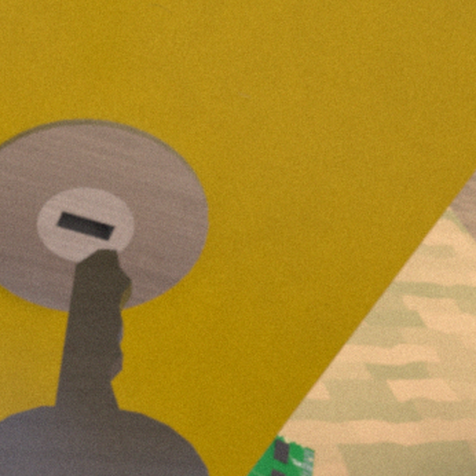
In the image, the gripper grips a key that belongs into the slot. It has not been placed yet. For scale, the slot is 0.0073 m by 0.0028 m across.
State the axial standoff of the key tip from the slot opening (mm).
17
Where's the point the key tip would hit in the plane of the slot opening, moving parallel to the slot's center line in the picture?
[109, 162]
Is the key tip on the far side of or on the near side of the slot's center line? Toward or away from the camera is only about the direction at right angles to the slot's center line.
Near side
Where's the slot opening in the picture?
[85, 226]
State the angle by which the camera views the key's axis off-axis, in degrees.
37
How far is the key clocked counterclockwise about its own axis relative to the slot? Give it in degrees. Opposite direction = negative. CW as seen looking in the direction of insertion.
+19
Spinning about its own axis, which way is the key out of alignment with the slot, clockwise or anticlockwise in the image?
It's out anticlockwise.
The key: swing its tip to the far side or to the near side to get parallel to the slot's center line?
Near side
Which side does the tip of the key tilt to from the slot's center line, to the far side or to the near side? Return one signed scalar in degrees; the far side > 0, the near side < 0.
+5
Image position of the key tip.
[107, 256]
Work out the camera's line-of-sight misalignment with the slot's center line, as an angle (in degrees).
40
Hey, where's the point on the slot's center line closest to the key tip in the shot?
[81, 322]
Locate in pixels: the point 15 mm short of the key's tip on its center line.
[98, 349]
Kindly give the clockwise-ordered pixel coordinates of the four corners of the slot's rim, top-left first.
[62, 210], [115, 226], [108, 241], [55, 226]
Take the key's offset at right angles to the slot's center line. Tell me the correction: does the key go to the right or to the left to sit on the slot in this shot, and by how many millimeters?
To the left, 3 millimeters
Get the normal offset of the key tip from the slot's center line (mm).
11
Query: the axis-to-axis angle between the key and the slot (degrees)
6
